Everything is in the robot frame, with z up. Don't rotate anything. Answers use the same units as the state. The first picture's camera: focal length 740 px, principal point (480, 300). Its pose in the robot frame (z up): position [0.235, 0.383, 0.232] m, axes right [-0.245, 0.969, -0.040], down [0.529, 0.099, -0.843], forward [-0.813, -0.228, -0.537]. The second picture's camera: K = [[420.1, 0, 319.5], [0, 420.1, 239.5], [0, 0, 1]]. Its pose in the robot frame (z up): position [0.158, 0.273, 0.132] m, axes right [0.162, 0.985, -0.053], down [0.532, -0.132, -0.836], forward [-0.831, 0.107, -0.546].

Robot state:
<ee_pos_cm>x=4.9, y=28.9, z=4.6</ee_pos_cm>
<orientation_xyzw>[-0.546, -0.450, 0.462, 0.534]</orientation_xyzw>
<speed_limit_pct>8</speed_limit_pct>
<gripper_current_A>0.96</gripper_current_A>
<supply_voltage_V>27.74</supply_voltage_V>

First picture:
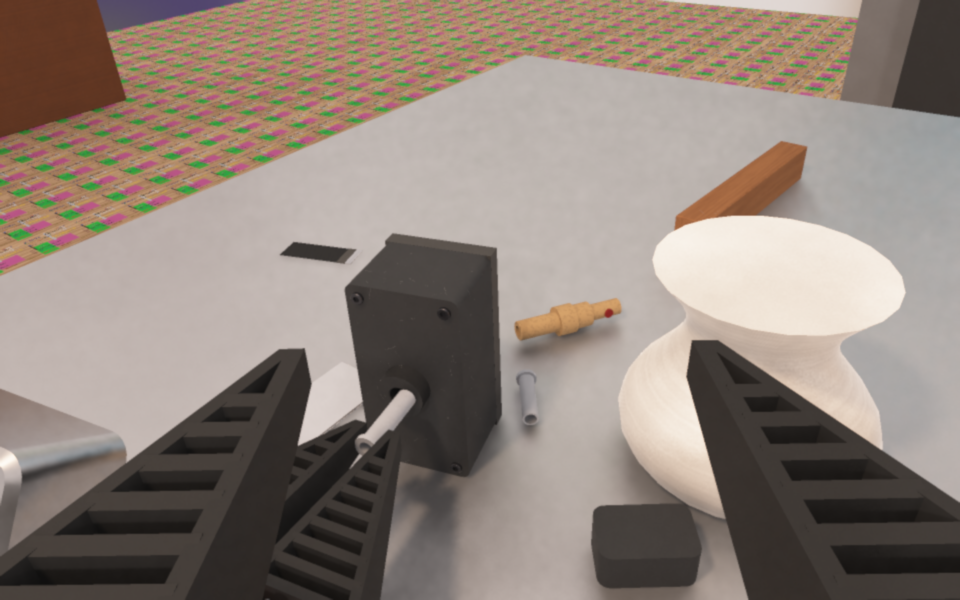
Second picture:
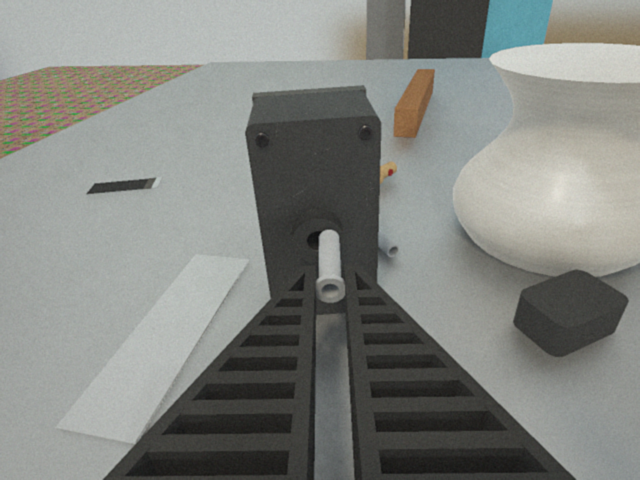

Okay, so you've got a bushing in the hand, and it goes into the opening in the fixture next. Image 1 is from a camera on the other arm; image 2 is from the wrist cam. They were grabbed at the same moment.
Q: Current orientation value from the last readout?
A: [-0.546, -0.450, 0.462, 0.534]
